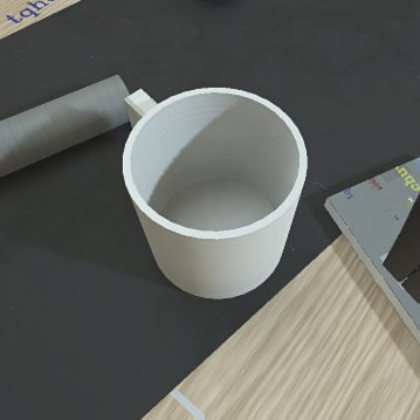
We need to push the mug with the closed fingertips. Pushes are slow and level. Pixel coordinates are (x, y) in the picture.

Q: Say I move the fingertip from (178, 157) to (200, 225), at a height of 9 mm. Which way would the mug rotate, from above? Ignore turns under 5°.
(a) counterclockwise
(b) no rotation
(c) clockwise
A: a
